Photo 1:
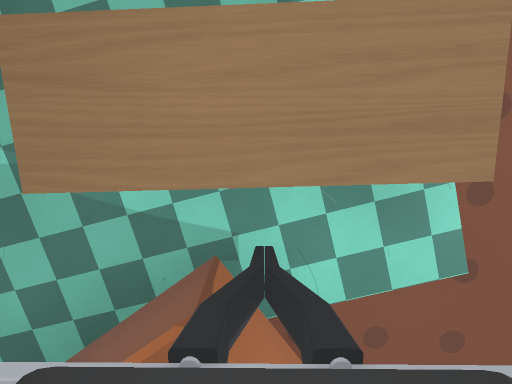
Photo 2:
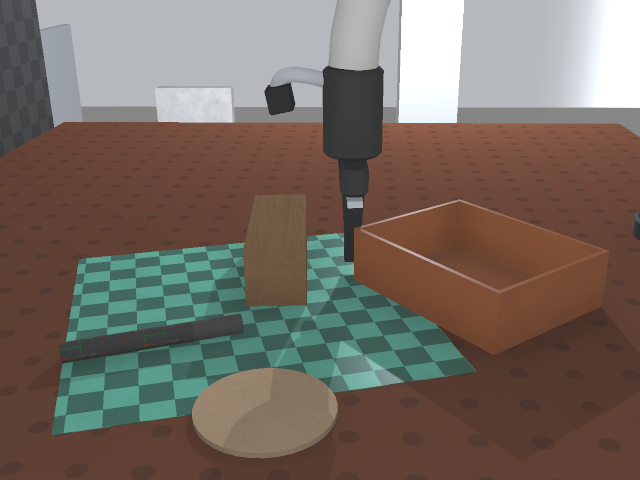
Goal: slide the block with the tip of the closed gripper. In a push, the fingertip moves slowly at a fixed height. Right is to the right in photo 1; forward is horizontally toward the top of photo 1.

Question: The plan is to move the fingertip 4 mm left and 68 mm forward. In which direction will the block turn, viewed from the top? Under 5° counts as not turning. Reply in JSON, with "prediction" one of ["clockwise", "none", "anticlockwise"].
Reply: {"prediction": "none"}

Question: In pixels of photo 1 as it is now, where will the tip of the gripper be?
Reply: (256, 115)

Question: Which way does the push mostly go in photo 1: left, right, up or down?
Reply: up

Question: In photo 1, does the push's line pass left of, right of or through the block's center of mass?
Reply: Through it

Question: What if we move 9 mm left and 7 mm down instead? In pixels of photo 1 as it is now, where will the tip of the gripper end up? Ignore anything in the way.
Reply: (247, 255)
